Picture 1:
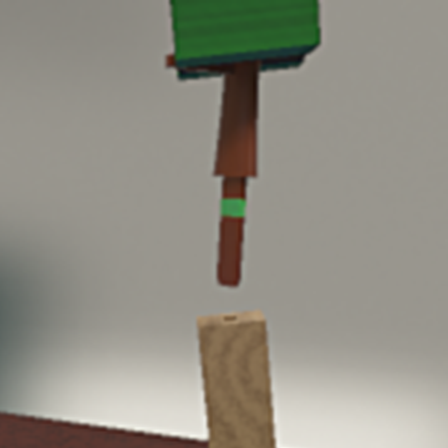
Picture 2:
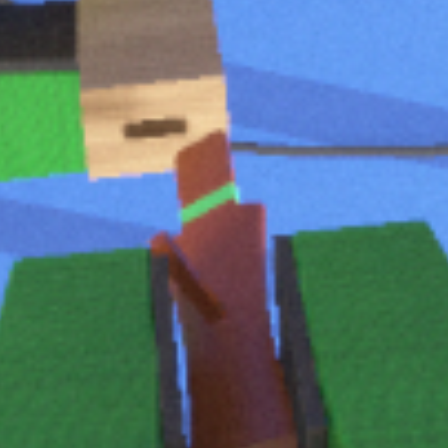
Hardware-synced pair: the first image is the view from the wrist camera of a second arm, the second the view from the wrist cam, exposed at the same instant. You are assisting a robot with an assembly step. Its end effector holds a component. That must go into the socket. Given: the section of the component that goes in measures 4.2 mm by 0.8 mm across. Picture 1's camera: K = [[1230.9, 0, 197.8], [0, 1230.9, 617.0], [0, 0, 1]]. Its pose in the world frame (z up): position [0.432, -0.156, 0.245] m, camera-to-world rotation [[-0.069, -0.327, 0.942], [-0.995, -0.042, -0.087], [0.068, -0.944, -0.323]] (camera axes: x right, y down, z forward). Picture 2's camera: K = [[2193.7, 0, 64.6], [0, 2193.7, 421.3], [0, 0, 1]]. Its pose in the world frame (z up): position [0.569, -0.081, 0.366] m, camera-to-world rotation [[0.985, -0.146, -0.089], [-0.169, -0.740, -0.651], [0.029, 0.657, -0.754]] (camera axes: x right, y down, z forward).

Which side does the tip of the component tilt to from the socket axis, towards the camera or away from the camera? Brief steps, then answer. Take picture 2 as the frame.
If it were straight, the component would be seen about 24° from end-on
It's seen about 34° from end-on
Its tail end leans 34 - 24 = 10° away from the camera, so its tip points towards the camera
So: Towards
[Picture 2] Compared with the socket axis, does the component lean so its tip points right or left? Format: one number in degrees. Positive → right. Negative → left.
-1
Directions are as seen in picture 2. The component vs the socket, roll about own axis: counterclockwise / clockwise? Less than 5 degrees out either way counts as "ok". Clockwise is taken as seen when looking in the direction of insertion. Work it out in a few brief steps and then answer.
Across its tip, its midline runs from (180, 154) to (221, 131)
Matched to the socket, that would run from (176, 145) to (224, 140)
So it's rolled about 27° counterclockwise
So: Counterclockwise
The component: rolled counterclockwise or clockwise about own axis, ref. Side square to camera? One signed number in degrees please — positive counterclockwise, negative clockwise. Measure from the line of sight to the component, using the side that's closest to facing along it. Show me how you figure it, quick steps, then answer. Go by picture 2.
Across its tip, its midline runs from (180, 154) to (221, 131)
Square to the camera, that would run from (176, 146) to (224, 139)
So it's rolled about 24° counterclockwise
So: 24
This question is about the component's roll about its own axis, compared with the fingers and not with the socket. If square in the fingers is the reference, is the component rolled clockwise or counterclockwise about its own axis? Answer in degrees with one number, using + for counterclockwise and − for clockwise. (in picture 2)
27
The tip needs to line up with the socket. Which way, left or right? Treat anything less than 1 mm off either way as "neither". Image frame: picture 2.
Left
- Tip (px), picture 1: (227, 286)
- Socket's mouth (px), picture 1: (230, 318)
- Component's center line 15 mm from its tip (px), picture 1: (237, 135)
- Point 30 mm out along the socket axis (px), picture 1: (201, 2)
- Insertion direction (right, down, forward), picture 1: [0.10, 0.94, 0.33]
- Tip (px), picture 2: (200, 143)
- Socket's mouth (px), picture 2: (155, 128)
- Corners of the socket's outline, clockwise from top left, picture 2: (121, 122), (188, 116), (190, 133), (123, 140)
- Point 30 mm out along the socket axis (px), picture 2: (173, 330)
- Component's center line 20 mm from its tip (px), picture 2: (224, 315)
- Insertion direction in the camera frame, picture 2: [0.00, -0.52, 0.85]
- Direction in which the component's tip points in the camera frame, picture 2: [-0.03, -0.65, 0.76]
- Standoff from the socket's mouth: 3.0 mm
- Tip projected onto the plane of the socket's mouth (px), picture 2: (198, 126)
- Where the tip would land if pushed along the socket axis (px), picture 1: (230, 315)
